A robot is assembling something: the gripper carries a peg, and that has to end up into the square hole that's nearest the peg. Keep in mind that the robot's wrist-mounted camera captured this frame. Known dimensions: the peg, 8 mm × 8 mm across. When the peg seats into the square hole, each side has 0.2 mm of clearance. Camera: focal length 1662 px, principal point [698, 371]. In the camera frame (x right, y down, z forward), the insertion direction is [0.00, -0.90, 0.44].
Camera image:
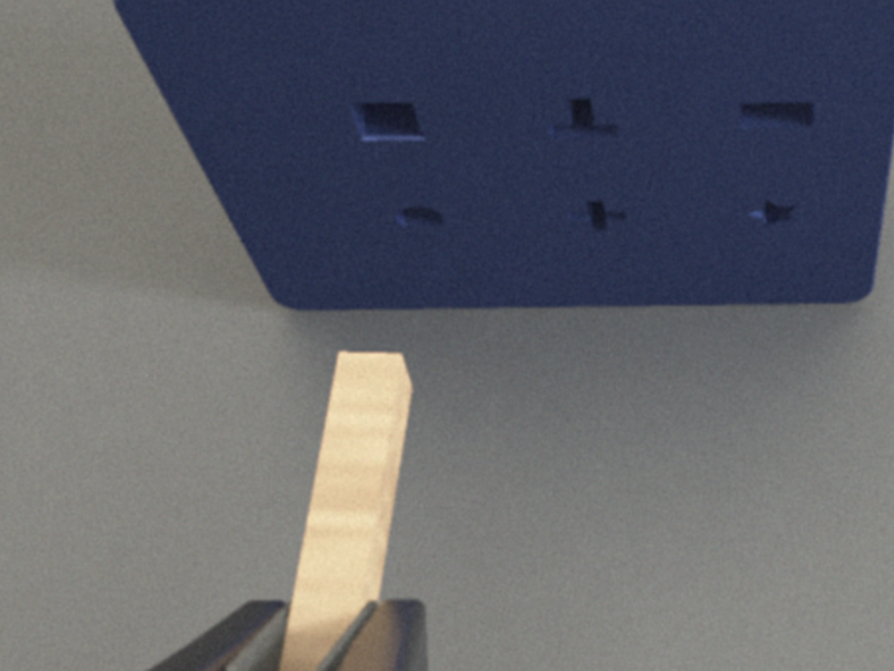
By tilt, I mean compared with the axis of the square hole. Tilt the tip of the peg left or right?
Left
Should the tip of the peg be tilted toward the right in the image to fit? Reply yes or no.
no
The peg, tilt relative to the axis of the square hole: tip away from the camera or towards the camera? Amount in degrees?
5.1° away
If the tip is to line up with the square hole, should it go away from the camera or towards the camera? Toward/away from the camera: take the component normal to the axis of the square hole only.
Towards
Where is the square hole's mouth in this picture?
[387, 121]
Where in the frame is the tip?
[376, 369]
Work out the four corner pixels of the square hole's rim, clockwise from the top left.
[350, 104], [411, 103], [422, 138], [363, 138]
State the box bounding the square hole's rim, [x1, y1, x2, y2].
[350, 103, 422, 138]
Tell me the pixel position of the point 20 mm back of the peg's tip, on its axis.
[352, 507]
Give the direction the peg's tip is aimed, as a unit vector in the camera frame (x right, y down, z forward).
[0.05, -0.85, 0.52]
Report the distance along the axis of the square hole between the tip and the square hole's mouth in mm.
37.9 mm
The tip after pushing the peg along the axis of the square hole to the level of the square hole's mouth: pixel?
[398, 125]
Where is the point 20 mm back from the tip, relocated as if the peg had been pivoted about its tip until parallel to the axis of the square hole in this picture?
[362, 514]
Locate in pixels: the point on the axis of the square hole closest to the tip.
[363, 366]
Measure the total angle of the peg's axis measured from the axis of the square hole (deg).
6.4
